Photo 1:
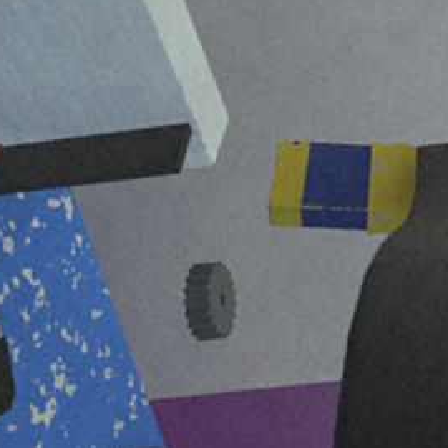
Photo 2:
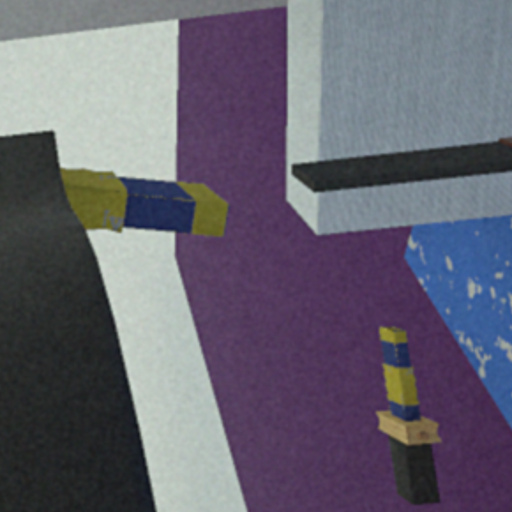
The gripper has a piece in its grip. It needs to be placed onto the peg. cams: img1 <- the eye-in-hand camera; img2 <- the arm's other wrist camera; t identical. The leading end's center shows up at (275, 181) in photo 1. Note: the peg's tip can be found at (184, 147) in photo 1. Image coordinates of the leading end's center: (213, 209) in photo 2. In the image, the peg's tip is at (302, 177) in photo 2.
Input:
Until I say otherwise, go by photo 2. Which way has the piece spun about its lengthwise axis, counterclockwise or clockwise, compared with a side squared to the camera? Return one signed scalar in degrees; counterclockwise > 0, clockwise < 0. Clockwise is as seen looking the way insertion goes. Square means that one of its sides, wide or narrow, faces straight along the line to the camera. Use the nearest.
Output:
-12
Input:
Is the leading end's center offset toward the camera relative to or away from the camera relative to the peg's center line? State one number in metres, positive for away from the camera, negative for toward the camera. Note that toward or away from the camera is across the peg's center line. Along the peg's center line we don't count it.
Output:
-0.0144
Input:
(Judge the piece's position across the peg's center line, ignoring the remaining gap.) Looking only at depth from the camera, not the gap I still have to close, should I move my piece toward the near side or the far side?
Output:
Toward the far side.
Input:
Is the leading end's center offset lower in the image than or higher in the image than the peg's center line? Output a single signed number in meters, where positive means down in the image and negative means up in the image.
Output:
0.0047
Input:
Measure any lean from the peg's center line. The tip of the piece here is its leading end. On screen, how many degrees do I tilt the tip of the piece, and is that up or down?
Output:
11°, up
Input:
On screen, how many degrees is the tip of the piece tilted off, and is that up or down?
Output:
11°, down
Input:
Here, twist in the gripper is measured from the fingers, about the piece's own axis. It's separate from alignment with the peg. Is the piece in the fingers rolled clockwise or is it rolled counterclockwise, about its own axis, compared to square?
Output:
counterclockwise
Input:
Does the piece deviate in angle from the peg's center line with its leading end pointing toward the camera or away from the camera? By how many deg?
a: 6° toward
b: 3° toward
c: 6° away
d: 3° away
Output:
c
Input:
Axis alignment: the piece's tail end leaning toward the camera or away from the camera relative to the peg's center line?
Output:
toward
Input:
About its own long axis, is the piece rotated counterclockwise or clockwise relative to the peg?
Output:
counterclockwise
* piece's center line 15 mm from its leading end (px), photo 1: (344, 185)
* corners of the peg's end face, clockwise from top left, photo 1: (189, 122), (193, 130), (180, 173), (176, 165)
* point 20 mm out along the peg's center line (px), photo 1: (268, 136)
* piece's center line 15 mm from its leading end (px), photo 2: (142, 202)
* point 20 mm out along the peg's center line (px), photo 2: (212, 187)
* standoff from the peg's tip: 0.0232 m
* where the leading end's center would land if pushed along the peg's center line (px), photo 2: (327, 197)
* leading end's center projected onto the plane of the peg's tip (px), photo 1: (171, 194)
